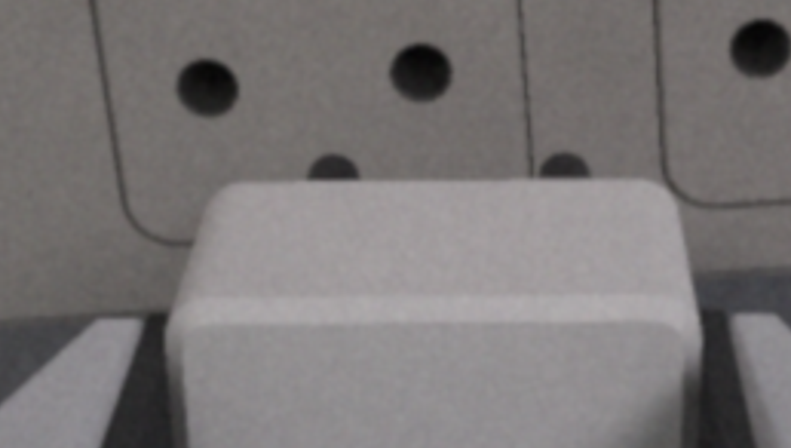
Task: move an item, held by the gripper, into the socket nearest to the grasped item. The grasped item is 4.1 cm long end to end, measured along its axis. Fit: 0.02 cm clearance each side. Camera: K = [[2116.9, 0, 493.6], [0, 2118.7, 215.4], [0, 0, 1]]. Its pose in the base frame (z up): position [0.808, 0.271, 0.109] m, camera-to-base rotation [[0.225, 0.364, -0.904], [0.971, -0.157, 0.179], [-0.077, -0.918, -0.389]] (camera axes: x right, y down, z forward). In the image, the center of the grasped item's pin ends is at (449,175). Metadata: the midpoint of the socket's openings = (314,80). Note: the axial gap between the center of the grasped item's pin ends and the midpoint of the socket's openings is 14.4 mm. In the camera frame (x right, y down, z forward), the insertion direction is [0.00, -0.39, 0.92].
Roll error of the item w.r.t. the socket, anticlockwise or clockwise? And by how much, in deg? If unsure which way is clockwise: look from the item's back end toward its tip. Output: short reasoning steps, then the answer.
Across its tip, its midline runs from (309,176) to (589,174)
Matched to the socket, that would run from (309,185) to (589,165)
So it's rolled about 4° clockwise
So: Clockwise, 4°
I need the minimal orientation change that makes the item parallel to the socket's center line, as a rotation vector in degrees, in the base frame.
[0, 0, 0]
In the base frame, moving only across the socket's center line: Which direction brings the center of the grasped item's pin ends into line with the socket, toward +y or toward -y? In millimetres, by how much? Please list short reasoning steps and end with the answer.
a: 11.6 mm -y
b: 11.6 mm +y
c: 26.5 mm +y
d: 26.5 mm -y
Move to the right ≈ -12.6 mm, along [0.22, 0.94, -0.24]
Move away from the viewer ≈ -1.1 mm, along [-0.06, -0.23, -0.97]
y: -12.6 × 0.94 + -1.1 × -0.23 = -11.6 mm
So: a
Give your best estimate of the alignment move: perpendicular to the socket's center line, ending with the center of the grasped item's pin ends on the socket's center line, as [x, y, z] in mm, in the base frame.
[-2.8, -11.6, 4.1]
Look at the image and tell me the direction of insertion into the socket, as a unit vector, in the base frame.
[-0.97, 0.23, 0.00]
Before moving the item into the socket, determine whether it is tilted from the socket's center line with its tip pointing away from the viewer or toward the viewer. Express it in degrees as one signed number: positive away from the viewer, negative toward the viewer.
0
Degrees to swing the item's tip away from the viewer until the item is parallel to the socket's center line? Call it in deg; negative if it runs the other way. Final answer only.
0
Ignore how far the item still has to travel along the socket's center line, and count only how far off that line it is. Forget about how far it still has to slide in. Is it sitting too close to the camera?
No
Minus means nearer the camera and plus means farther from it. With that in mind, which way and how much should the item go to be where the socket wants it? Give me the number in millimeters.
-1.1 mm
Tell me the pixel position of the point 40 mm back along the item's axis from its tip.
(434,404)
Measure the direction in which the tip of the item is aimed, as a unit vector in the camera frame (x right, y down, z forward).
[0.00, -0.39, 0.92]
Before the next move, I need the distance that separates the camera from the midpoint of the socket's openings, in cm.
18.8 cm
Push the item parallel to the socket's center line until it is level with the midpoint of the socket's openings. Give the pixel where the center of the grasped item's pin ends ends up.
(453,114)
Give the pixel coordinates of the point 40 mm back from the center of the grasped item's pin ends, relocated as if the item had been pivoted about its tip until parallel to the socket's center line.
(434,404)
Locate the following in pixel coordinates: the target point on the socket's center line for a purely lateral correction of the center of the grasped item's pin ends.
(299,139)
